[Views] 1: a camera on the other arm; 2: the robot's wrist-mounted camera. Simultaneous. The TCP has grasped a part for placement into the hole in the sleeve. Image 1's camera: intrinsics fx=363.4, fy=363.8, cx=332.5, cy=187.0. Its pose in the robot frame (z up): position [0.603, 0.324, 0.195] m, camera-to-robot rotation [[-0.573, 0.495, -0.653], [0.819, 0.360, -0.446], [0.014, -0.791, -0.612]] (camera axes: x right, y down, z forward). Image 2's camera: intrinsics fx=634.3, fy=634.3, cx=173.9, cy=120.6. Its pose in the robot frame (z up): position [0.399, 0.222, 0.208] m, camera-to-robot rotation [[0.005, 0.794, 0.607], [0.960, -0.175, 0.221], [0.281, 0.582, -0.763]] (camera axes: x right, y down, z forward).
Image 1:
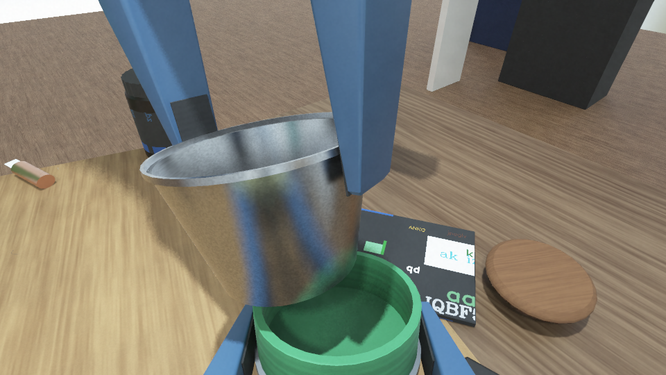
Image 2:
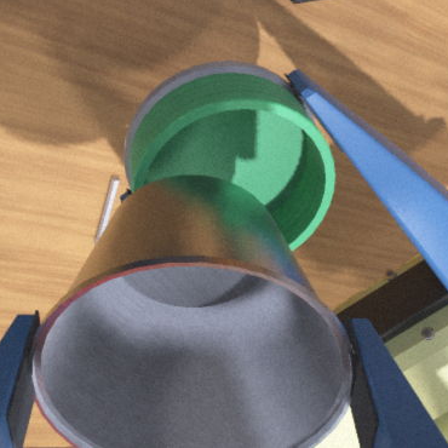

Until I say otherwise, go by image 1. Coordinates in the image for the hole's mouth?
(336, 294)
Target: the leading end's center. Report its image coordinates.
(290, 261)
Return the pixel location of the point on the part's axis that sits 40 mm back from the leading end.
(266, 158)
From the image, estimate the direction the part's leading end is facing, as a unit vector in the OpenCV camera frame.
[0.16, 0.92, 0.35]
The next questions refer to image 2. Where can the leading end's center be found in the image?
(191, 245)
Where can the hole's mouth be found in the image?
(235, 192)
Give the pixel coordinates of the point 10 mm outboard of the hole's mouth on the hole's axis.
(242, 211)
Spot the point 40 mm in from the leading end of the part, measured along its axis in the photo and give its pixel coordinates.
(191, 360)
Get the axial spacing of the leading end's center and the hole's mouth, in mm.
13.3 mm
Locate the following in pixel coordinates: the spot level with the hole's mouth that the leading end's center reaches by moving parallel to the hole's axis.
(185, 218)
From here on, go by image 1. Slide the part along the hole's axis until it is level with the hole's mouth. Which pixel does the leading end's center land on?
(292, 290)
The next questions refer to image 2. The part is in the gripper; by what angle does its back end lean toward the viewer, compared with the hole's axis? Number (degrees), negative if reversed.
-1
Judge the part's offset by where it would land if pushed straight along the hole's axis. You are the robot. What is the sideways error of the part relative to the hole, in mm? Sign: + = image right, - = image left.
-16.7 mm
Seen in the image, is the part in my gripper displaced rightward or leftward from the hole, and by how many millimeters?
Leftward, 16.7 mm
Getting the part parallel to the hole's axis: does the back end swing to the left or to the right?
right
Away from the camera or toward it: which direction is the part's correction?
Toward the camera.
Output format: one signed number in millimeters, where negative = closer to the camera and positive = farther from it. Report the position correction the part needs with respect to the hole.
-4.1
